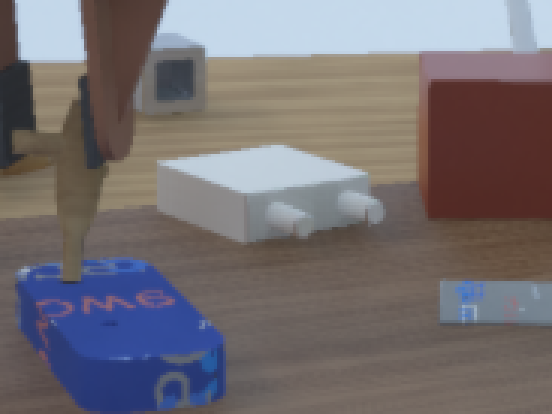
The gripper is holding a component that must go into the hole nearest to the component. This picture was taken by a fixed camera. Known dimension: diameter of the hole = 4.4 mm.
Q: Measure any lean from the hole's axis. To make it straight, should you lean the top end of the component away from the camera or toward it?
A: toward
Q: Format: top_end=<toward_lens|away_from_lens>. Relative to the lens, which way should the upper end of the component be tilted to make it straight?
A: top_end=toward_lens
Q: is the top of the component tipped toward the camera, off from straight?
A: no
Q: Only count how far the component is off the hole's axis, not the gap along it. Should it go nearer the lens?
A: No
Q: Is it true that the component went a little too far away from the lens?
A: No
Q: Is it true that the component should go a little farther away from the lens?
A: Yes
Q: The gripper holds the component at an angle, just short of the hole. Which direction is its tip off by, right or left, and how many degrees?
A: Left, 6 degrees
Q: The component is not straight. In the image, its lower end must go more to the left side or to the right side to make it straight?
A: right
